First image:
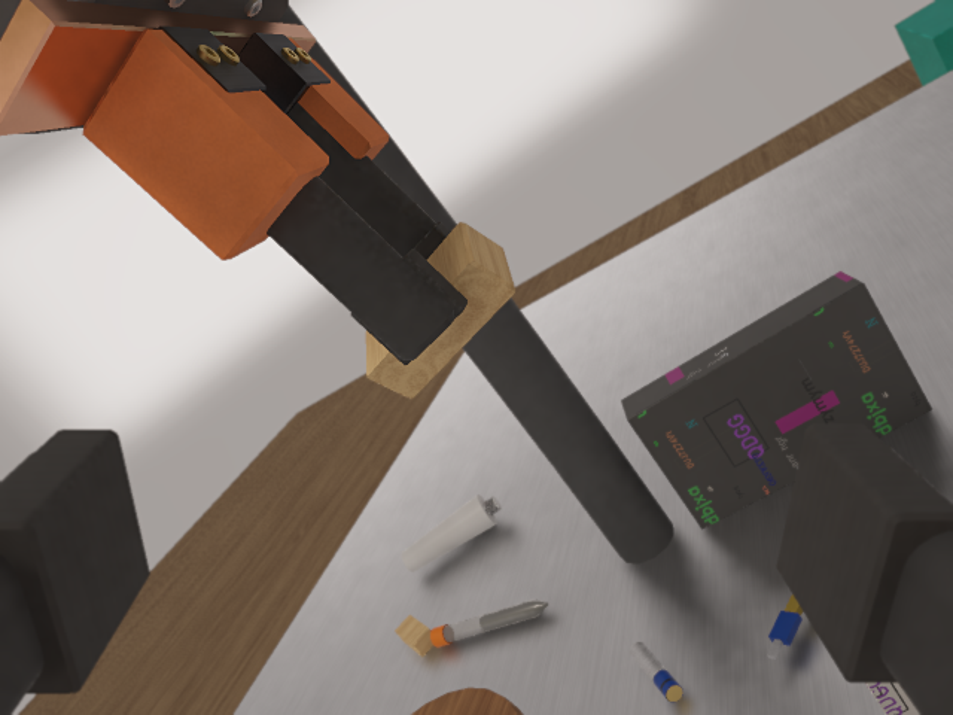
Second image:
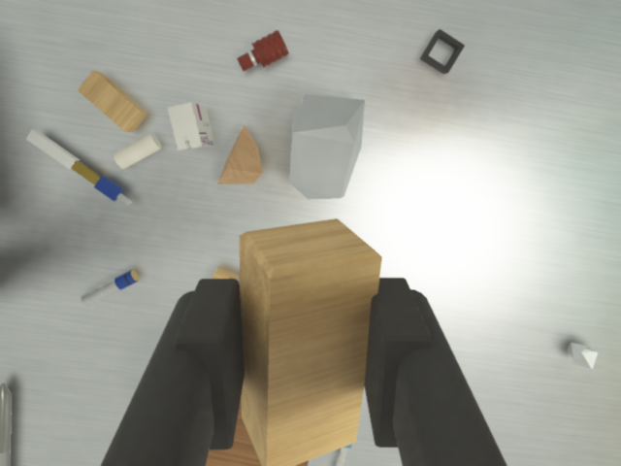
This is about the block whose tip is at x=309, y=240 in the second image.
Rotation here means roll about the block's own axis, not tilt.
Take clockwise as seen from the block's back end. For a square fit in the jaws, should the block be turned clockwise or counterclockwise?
counterclockwise
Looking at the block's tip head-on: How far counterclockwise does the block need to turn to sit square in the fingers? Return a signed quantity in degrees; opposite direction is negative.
-24
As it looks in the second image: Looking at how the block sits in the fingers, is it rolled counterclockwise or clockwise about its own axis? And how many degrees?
24° counterclockwise
